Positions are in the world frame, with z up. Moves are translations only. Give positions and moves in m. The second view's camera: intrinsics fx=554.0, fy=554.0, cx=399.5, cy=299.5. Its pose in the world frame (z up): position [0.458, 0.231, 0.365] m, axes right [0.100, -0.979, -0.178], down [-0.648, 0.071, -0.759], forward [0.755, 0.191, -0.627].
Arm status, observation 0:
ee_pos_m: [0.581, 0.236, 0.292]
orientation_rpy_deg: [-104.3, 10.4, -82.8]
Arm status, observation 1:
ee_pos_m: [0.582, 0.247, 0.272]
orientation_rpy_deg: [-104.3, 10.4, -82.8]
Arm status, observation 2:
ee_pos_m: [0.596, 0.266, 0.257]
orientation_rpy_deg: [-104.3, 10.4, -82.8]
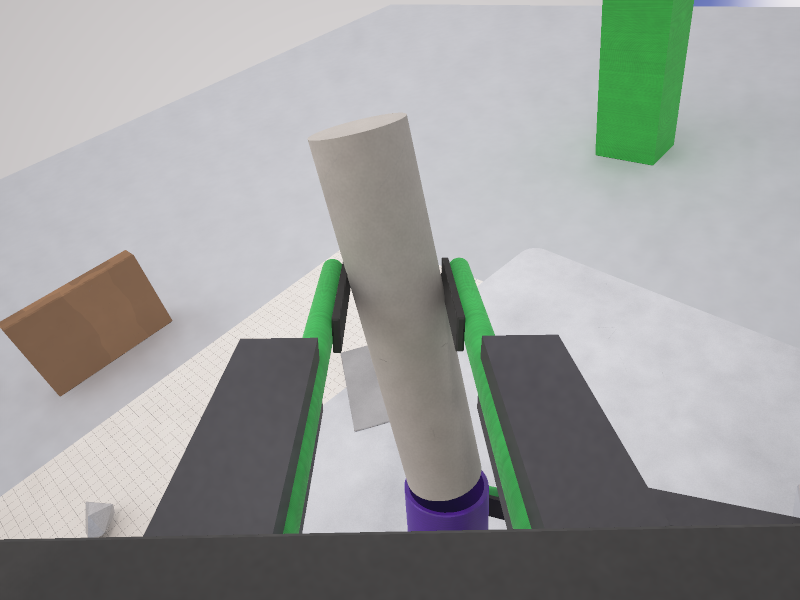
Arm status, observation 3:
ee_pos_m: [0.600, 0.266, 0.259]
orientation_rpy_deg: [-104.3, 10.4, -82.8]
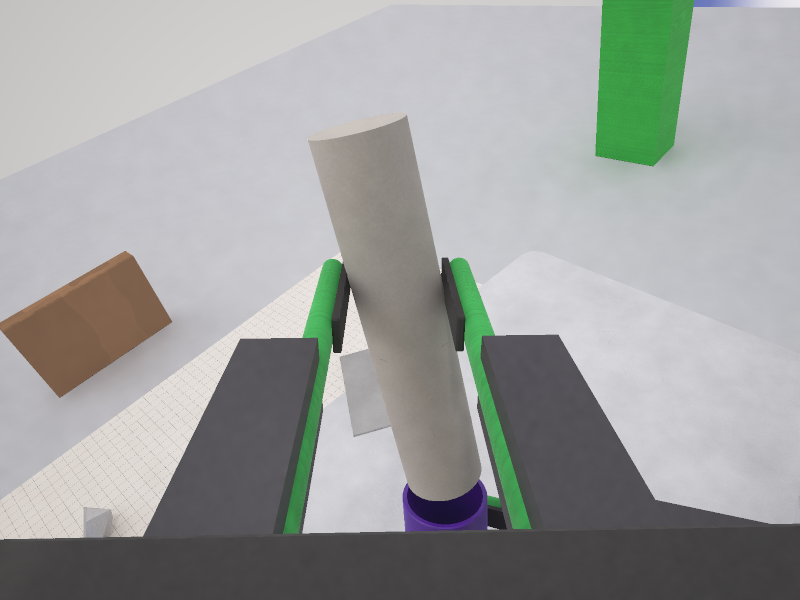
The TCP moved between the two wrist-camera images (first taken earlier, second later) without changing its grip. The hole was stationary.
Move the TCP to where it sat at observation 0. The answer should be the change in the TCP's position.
[-0.019, -0.030, 0.033]
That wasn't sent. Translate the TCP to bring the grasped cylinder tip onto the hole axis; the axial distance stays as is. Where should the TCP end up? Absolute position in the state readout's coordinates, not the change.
[0.600, 0.266, 0.259]
